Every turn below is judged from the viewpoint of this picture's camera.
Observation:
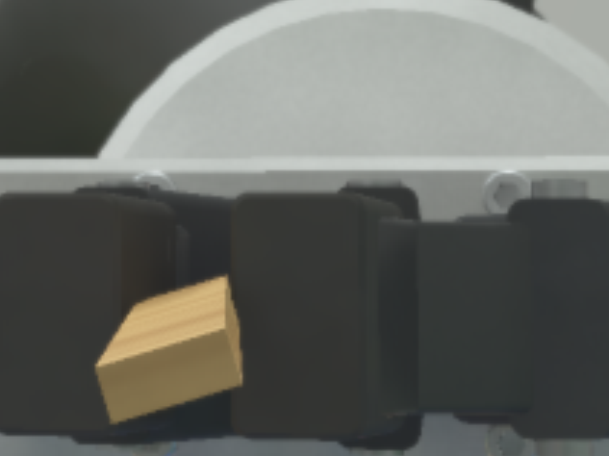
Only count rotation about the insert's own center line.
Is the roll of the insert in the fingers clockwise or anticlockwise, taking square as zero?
anticlockwise
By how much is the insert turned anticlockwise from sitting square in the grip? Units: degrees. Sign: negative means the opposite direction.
16.6
